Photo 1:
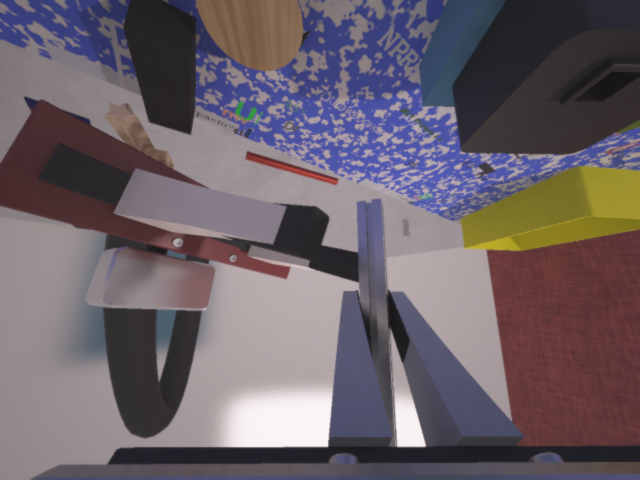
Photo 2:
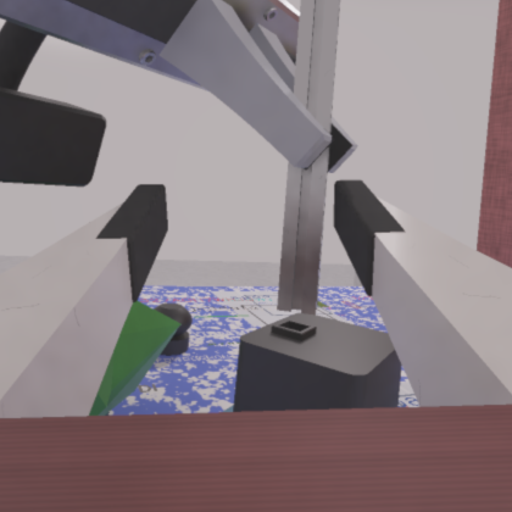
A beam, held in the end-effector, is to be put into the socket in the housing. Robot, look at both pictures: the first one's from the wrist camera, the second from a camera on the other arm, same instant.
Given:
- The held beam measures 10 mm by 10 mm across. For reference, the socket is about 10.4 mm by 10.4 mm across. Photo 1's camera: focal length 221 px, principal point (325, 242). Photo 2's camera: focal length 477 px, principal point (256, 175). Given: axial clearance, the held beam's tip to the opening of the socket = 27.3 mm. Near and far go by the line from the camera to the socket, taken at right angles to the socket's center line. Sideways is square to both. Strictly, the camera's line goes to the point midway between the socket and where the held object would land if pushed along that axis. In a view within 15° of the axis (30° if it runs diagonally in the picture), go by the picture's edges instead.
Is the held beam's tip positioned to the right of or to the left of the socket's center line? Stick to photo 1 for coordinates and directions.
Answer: Left

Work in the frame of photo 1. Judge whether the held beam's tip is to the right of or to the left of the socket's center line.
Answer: Left

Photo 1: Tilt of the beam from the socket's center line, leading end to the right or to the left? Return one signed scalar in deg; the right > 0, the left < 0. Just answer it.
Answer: -1

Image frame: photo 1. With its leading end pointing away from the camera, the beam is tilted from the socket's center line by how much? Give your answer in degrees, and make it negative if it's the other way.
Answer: 1

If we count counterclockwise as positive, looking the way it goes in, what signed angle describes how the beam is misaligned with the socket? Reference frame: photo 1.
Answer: 21°

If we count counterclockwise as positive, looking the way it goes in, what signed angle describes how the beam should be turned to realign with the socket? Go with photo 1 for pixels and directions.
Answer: -21°

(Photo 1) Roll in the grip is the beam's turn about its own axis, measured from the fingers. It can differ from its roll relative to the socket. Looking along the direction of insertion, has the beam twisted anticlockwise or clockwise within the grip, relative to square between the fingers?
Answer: anticlockwise

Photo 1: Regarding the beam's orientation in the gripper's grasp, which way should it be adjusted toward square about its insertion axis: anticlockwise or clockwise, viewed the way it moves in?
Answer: Clockwise
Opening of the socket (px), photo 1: (606, 87)
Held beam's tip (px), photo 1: (370, 204)
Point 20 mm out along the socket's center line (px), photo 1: (624, 142)
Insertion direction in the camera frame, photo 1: [0.01, -0.98, 0.21]
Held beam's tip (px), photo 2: (297, 308)
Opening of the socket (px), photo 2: (294, 325)
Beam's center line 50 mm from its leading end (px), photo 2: (312, 121)
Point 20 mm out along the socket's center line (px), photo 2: (298, 279)
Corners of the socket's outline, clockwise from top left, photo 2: (277, 325), (289, 320), (310, 326), (300, 331)
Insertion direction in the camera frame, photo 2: [-0.10, 1.00, -0.01]
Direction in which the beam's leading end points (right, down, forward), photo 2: [-0.08, 1.00, -0.03]
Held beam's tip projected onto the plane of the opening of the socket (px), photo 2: (287, 410)
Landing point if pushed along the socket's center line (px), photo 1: (368, 149)
